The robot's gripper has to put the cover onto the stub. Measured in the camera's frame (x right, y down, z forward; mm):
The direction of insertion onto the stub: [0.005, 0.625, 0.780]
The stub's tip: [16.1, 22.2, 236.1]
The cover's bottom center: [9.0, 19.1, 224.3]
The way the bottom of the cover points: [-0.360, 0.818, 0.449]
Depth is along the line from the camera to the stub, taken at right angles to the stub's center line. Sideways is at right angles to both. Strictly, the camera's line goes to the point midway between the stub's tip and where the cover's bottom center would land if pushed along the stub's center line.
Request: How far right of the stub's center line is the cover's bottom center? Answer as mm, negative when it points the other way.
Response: -6.6
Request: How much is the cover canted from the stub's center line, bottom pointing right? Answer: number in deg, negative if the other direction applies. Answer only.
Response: -19
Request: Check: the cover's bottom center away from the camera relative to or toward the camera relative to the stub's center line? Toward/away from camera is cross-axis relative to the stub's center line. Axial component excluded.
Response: toward
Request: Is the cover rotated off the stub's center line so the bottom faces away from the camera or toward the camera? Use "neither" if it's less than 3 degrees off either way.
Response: toward
